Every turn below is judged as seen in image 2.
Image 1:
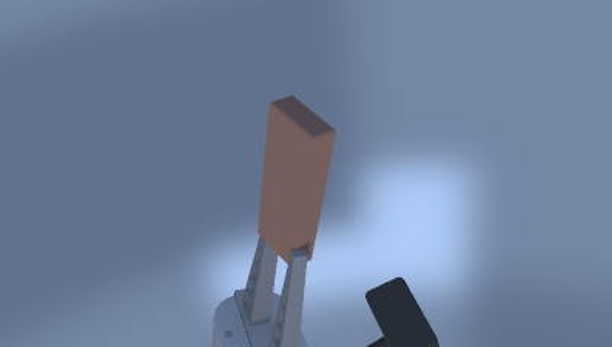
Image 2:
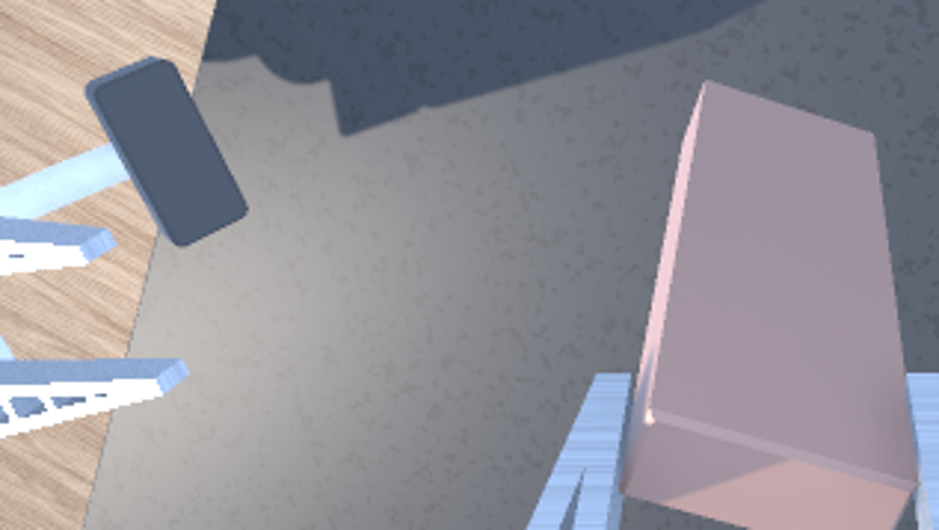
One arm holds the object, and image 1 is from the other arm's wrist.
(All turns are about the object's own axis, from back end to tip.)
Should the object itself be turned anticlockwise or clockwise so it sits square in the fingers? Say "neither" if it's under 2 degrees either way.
Anticlockwise
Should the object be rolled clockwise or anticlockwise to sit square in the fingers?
Anticlockwise
